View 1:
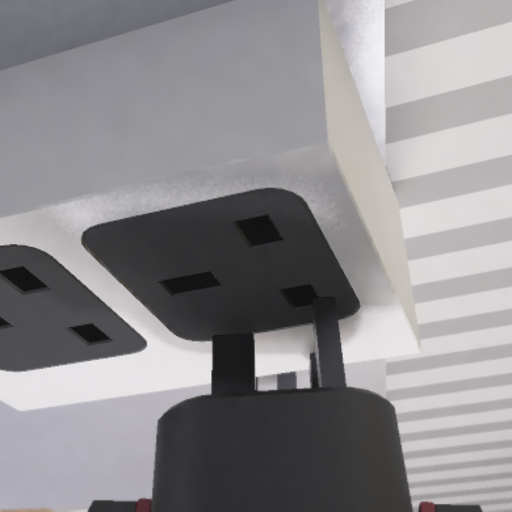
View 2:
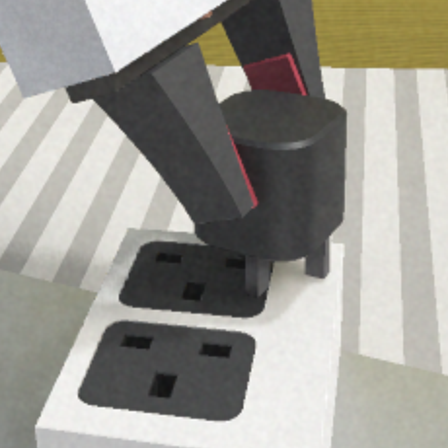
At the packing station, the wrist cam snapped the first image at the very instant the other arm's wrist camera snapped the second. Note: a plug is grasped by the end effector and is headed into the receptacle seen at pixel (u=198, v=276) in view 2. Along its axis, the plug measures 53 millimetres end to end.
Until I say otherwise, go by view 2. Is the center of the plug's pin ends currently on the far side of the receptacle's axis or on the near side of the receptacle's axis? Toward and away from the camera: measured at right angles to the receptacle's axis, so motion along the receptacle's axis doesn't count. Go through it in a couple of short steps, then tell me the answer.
View 2: tip at [269, 280], receptacle at [198, 276]
View 1: tip at [272, 335], receptacle at [230, 277]
Let g be the gap along the axis, d the offset away from view 2's camera, and s the offset to the right in view 2
s ≈ 21.1 mm
In view 2 it looks -1.5 mm out along the axis: 0.84 g + 0.55 d - 0.02 s = -1.5
In view 1 it looks 10.7 mm out along the axis: 0.86 g - 0.28 d + 0.42 s = 10.7
Solving: g = 1.0 mm, d = -3.5 mm
Answer: Near side
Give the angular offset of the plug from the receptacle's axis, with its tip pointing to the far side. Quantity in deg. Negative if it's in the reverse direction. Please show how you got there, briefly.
If it were straight, the plug would be seen about 57° from end-on
It's seen about 60° from end-on
Its rear end leans 60 - 57 = 3° to the far side, so its tip points to the near side
Answer: -3
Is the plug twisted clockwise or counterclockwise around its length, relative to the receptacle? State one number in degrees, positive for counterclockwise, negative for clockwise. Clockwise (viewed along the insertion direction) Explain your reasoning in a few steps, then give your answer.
Across its tip, its midline runs from [226, 268] to [313, 291]
Matched to the receptacle, that would run from [221, 276] to [317, 284]
So it's rolled about 19° clockwise
Answer: -19
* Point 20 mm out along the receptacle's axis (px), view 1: [224, 393]
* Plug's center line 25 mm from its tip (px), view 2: [269, 204]
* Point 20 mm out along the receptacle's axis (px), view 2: [195, 219]
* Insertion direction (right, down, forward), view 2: [0.08, 0.90, 0.42]
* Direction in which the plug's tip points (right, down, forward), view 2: [0.07, 0.93, 0.37]
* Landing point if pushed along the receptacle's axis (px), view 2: [269, 282]
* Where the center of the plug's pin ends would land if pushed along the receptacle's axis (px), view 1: [272, 330]
